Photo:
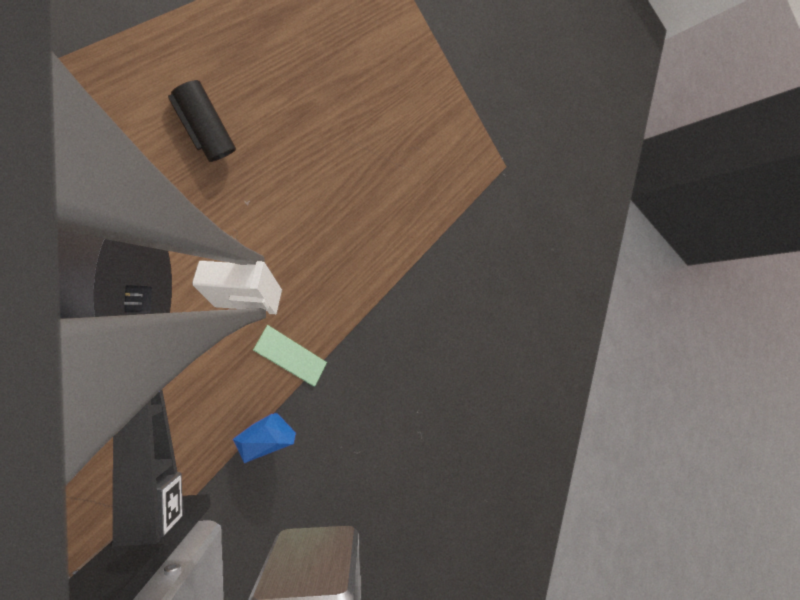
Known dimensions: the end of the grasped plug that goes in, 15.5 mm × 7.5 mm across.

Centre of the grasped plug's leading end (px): (207, 284)
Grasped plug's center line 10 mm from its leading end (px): (240, 287)
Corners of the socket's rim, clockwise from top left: (125, 284), (152, 286), (150, 312), (124, 313)
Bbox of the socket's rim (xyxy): [124, 284, 152, 313]
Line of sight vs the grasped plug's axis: 62.8°
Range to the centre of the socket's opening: 16.1 cm
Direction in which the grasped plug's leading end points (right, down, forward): [-0.99, -0.07, 0.10]
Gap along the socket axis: 2.0 cm
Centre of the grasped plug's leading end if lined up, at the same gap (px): (208, 301)
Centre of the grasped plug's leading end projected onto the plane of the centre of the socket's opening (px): (135, 281)
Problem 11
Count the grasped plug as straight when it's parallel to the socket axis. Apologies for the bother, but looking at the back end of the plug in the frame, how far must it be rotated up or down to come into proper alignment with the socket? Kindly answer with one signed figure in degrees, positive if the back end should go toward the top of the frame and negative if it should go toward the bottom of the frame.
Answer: +1.8°
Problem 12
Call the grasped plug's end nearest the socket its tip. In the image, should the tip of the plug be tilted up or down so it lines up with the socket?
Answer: down
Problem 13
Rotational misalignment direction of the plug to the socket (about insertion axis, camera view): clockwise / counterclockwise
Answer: clockwise
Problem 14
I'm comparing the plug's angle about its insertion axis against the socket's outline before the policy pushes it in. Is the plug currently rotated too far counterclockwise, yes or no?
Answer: No.
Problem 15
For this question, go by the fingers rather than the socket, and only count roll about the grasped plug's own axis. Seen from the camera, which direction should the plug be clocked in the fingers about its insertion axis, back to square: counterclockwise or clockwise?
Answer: counterclockwise
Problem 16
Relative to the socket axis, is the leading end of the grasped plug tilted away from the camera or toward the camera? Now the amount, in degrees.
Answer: 8.5° away
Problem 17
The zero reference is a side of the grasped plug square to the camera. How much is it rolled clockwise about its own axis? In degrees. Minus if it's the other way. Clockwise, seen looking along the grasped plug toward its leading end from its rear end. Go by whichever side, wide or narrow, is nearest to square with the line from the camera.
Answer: 24.6
